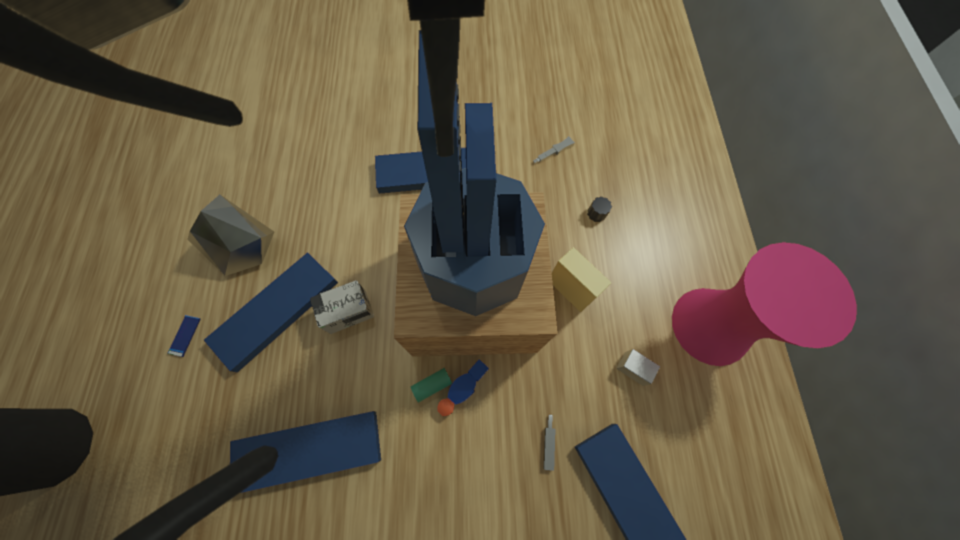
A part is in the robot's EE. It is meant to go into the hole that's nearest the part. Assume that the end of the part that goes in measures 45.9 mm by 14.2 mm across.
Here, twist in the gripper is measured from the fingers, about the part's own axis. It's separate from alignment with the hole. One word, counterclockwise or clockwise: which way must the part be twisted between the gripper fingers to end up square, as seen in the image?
counterclockwise
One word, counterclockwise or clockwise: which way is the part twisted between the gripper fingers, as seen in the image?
clockwise
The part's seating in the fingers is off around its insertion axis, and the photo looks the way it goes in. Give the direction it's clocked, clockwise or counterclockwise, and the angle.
clockwise, 6°
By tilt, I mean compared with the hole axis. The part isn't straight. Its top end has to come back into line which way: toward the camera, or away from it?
away
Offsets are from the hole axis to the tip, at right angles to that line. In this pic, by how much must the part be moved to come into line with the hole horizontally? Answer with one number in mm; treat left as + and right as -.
+6.7 mm
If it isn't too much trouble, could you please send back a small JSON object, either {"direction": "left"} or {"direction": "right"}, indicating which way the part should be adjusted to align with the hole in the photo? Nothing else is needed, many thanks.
{"direction": "left"}
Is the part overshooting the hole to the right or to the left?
right
